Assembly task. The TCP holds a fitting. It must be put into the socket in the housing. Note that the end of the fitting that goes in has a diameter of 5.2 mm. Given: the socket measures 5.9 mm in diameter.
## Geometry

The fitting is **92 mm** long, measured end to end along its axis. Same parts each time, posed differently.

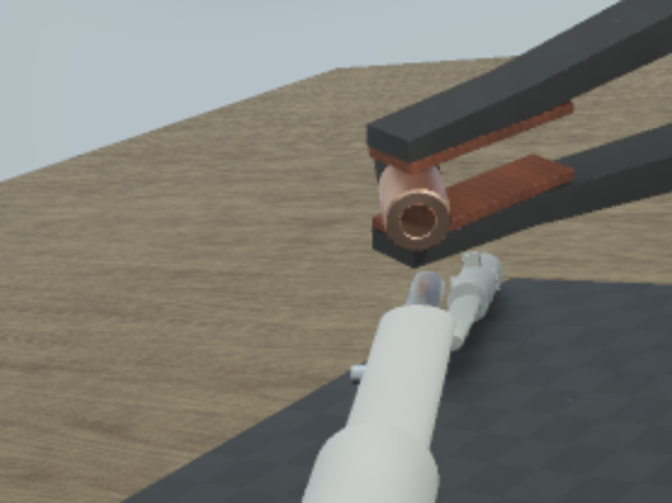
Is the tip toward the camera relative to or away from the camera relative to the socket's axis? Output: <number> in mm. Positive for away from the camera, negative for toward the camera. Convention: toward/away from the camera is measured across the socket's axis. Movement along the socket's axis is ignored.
2
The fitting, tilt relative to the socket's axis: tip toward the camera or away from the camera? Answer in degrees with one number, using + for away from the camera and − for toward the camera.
5
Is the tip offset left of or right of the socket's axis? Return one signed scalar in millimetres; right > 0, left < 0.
0
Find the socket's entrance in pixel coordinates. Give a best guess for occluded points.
(418, 221)
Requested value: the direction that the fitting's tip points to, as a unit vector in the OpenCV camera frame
[0.03, -0.31, 0.95]

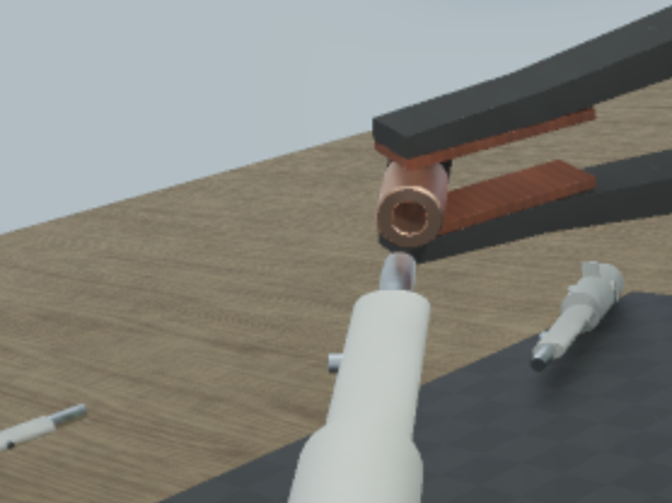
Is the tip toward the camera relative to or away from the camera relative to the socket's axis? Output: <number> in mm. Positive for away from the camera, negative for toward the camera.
0
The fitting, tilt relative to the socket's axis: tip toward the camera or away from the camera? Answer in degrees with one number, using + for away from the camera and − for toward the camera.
0
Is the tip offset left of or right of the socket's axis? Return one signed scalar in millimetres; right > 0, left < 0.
0
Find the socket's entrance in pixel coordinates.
(409, 218)
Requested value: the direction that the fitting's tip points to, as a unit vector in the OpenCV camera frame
[-0.01, -0.35, 0.94]

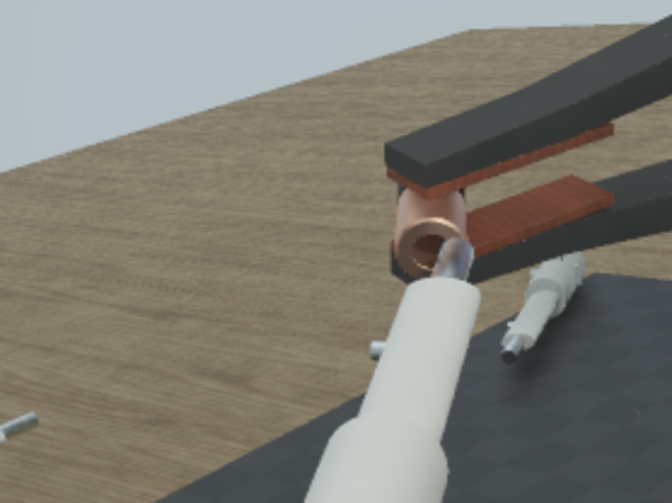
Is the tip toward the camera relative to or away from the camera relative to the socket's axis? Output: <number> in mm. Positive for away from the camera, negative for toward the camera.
-2
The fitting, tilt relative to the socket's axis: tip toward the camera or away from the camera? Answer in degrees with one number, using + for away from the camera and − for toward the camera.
0
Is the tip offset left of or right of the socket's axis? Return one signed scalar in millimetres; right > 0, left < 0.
4
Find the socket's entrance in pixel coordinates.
(431, 251)
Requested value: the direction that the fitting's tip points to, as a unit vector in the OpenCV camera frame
[0.09, -0.38, 0.92]

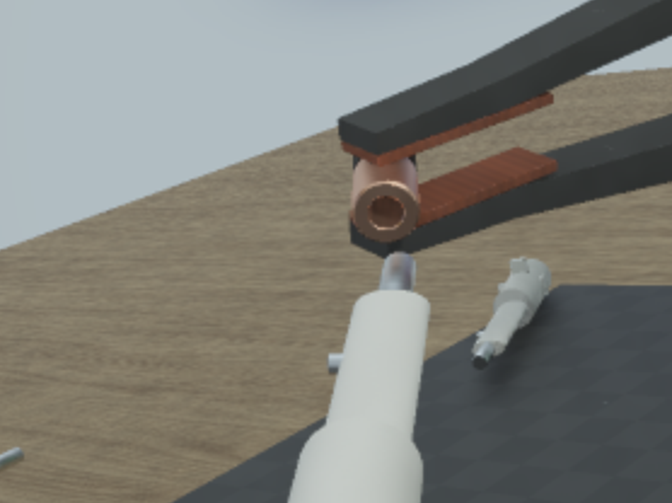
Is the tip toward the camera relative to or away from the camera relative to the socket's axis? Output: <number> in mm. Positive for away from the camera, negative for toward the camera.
0
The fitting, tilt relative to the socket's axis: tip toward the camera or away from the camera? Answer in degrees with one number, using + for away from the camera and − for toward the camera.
-1
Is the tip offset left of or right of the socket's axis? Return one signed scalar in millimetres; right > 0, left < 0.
2
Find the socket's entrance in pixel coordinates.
(386, 213)
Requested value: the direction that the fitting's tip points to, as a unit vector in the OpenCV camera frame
[-0.01, -0.35, 0.94]

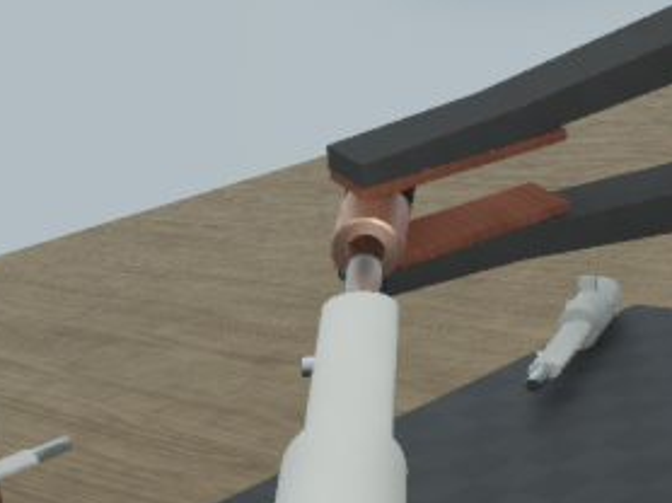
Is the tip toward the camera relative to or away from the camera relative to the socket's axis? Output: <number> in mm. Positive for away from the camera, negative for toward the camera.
2
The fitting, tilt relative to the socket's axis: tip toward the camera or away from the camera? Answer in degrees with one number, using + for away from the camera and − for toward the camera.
1
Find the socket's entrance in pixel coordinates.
(366, 252)
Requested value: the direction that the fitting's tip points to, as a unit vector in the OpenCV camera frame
[-0.08, -0.34, 0.94]

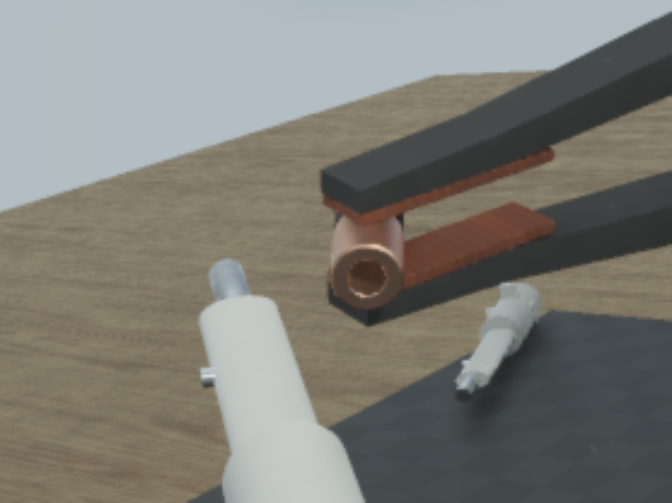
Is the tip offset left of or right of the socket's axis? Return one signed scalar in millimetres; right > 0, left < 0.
-21
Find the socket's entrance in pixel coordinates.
(367, 278)
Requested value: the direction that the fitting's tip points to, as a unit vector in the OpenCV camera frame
[-0.33, -0.34, 0.88]
